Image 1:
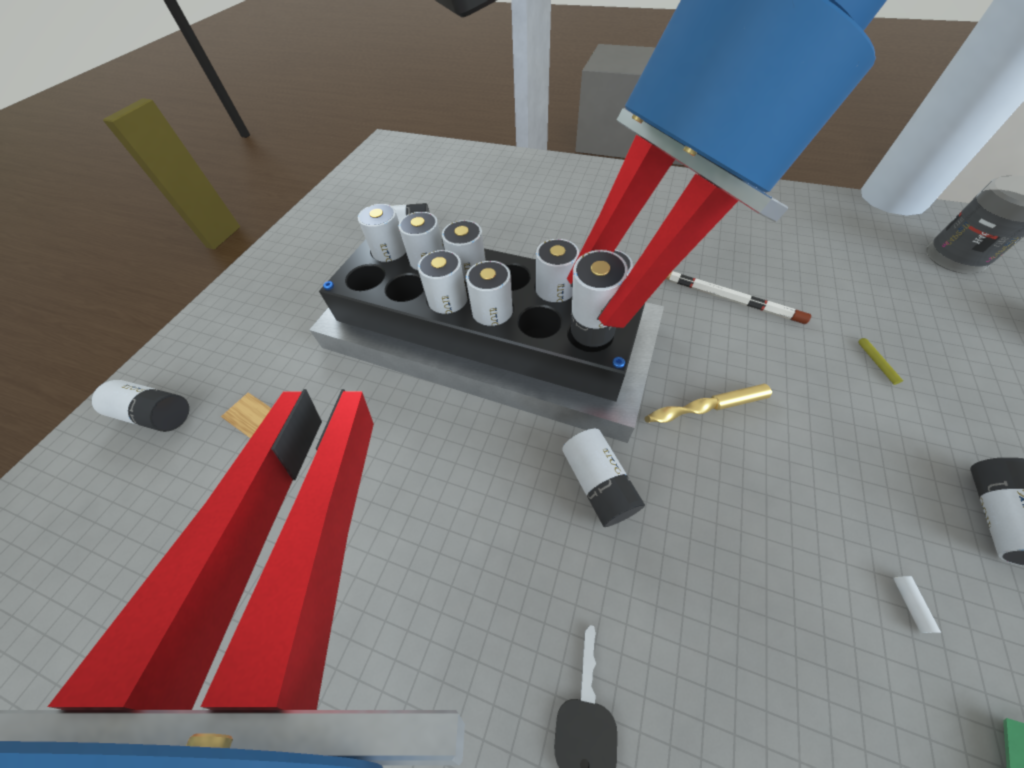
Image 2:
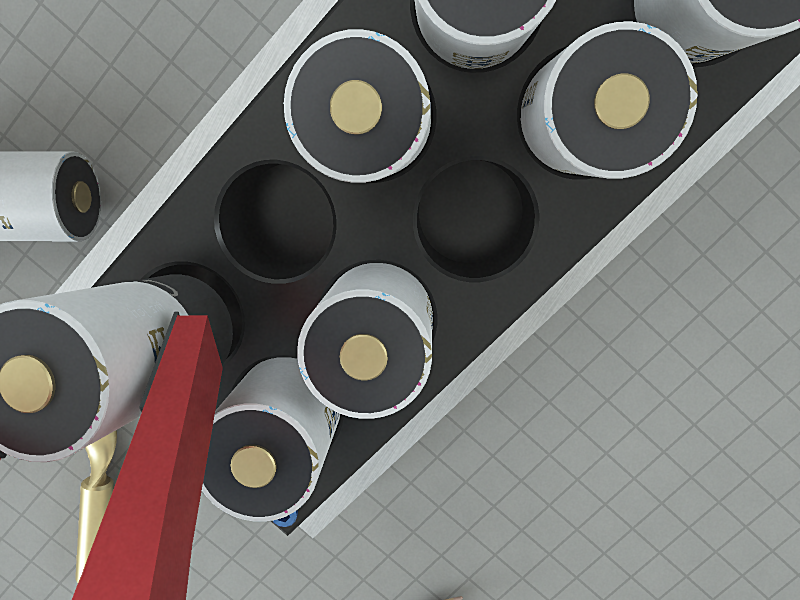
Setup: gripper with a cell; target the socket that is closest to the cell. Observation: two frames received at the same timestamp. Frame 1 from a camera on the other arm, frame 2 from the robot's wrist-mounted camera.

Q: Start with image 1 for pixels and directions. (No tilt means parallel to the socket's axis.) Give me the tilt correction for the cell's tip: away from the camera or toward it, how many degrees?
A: Toward the camera, 7.0°

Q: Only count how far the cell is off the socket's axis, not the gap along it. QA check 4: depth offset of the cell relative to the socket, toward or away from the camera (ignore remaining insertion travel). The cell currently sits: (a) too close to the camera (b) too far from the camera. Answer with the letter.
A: b

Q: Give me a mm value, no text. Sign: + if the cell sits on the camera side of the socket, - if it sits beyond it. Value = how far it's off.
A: -0.8

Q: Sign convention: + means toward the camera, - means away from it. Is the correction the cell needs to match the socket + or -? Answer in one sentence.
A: The correction is +.

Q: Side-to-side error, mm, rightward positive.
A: 1.0 mm

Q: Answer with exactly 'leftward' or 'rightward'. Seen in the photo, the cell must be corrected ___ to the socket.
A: leftward

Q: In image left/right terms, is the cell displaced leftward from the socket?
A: No

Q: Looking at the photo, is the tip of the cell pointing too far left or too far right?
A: It's pointing too far right.

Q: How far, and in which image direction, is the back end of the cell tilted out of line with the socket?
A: 2.0° to the left
